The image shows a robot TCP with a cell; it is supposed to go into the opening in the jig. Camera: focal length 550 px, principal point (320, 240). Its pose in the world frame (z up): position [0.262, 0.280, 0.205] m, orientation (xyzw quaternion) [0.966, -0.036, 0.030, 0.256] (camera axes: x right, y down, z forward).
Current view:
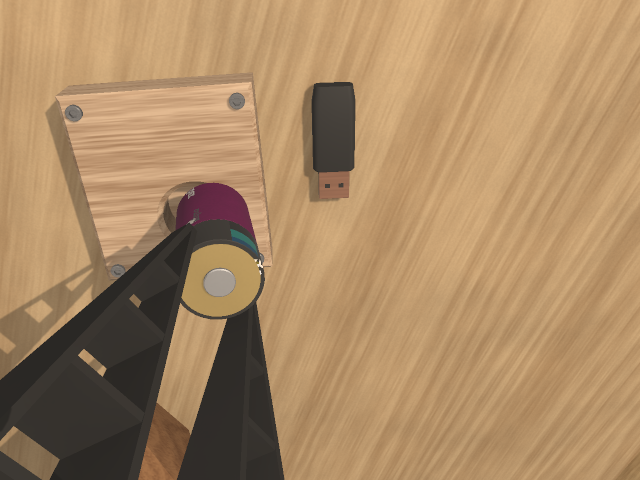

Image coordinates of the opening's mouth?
(198, 218)
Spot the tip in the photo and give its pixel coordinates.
(213, 216)
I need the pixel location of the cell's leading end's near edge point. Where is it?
(220, 183)
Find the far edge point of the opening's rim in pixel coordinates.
(191, 247)
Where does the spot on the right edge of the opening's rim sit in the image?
(232, 226)
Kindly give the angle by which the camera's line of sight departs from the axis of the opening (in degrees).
28°
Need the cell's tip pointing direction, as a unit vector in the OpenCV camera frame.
[-0.21, -0.41, 0.89]
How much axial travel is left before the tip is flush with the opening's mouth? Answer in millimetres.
6.9 mm
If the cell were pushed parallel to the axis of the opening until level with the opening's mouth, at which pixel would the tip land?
(214, 207)
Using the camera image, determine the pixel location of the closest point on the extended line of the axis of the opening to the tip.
(195, 226)
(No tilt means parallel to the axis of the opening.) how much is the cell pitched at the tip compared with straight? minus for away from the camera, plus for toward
-7°
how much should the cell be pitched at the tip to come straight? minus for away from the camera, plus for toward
+7°
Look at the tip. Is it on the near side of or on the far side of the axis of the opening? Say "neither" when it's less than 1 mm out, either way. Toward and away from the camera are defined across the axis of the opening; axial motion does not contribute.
Near side
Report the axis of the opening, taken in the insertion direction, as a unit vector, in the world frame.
[0.00, 0.00, -1.00]
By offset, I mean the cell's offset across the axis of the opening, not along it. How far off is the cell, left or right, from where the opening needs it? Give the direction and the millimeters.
5.2 mm right
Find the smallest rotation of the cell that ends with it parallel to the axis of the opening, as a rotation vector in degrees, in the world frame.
[4, -8, 0]
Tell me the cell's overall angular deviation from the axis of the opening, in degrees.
9°
